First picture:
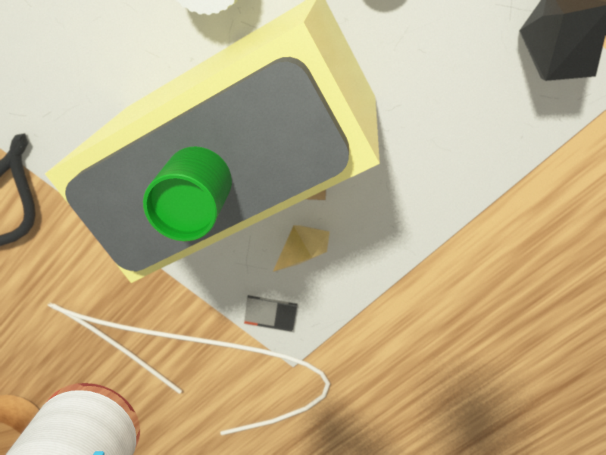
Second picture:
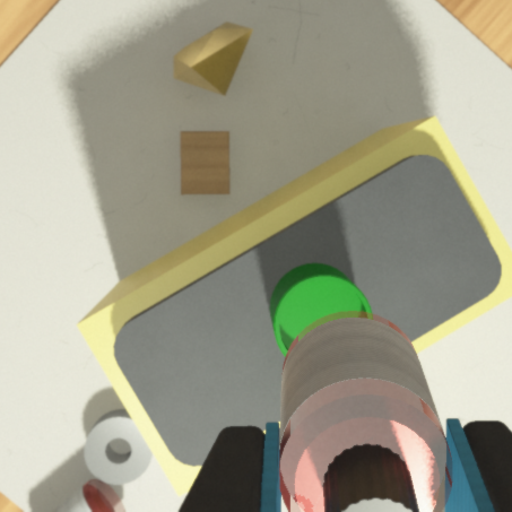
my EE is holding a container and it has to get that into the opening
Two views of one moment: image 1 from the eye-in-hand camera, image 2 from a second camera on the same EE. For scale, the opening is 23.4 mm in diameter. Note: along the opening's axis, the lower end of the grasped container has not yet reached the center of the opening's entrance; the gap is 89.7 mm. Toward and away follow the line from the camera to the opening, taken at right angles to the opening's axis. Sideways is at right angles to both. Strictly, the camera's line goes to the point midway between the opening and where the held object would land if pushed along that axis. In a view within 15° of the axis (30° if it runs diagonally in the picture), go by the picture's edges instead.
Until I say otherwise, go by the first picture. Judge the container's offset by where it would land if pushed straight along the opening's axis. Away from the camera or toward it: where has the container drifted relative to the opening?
Away from it
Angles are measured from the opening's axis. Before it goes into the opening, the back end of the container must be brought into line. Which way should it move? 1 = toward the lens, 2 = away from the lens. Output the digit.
2
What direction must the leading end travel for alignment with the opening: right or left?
left
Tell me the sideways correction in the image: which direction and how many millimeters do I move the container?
Left, 9 mm
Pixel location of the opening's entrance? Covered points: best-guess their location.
[179, 209]
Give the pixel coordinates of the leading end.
[93, 421]
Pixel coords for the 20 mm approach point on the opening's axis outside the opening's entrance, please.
[162, 236]
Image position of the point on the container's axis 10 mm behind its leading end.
[76, 450]
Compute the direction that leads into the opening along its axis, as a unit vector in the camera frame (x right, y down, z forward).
[0.09, -0.46, 0.88]
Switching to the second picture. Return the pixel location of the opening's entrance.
[324, 324]
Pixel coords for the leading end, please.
[350, 371]
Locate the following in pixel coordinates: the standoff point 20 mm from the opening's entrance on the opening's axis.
[332, 339]
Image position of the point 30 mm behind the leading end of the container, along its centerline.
[365, 469]
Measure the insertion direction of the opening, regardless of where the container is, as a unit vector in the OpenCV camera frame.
[-0.08, -0.01, 1.00]
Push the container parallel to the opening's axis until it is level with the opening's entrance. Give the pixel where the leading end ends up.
[306, 291]
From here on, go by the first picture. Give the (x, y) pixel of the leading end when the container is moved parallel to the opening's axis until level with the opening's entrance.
[194, 232]
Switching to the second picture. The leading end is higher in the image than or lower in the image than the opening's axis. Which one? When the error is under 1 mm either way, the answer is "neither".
higher
